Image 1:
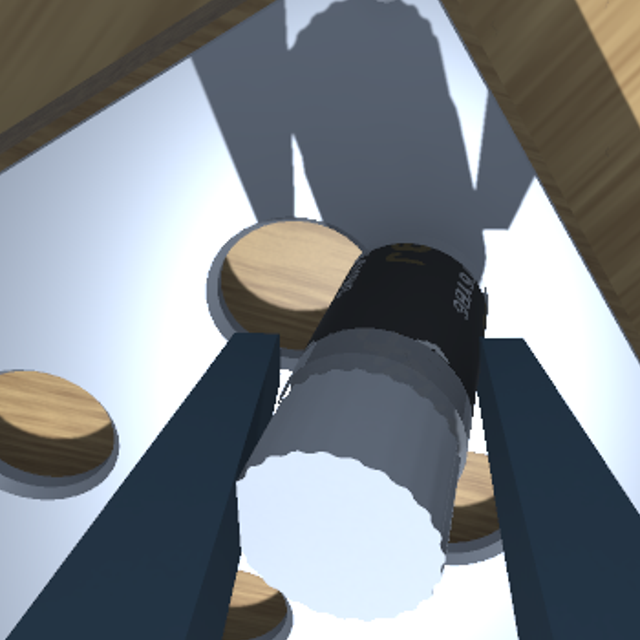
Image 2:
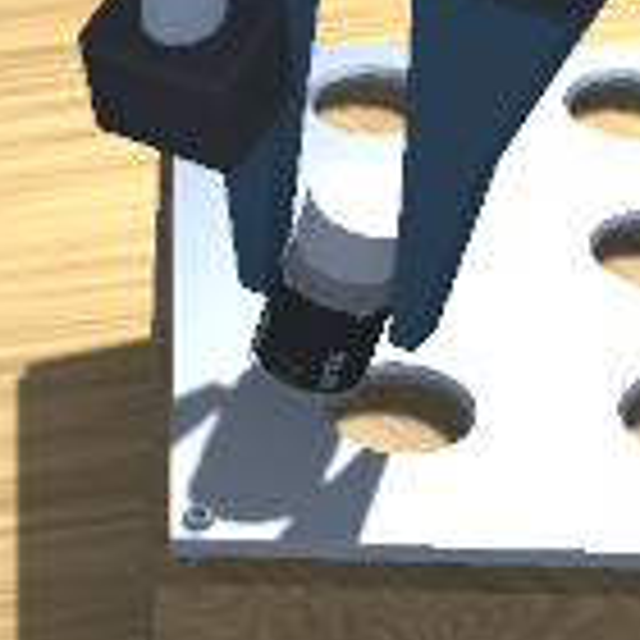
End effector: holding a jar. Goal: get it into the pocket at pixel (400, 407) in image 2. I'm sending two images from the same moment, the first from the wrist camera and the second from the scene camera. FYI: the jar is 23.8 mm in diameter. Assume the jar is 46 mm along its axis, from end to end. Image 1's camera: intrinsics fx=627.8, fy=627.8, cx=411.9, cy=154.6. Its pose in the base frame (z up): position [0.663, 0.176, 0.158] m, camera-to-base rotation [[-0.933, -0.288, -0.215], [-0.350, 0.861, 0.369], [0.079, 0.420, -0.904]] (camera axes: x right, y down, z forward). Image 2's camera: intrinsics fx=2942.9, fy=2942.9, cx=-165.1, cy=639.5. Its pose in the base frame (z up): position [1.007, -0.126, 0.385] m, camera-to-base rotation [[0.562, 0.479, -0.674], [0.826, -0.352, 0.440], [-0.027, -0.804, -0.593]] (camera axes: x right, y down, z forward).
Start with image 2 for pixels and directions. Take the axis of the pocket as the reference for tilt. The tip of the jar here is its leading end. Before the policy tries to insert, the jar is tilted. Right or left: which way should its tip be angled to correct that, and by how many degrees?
Right, 12 degrees

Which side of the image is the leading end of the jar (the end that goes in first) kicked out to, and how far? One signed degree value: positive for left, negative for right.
12°

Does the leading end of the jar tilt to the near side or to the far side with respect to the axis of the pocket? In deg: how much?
far side, 6°

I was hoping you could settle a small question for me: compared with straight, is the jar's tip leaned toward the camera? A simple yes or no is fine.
No

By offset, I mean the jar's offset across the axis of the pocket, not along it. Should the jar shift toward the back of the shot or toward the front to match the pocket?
Toward the front

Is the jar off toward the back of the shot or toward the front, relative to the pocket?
Toward the back
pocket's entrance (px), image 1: (296, 297)
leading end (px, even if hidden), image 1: (418, 292)
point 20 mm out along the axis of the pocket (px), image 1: (276, 376)
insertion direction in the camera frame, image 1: [-0.03, -0.34, 0.94]
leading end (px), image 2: (304, 369)
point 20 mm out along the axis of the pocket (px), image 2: (410, 326)
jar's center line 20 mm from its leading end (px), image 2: (331, 297)
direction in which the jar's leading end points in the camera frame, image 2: [-0.15, 0.64, 0.75]
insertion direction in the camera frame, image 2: [0.04, 0.74, 0.67]
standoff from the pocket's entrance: 2 mm
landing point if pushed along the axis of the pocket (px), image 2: (303, 379)
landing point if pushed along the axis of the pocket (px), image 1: (418, 285)

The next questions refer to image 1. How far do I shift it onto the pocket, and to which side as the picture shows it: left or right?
20 mm to the left

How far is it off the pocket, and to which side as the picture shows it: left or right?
20 mm to the right
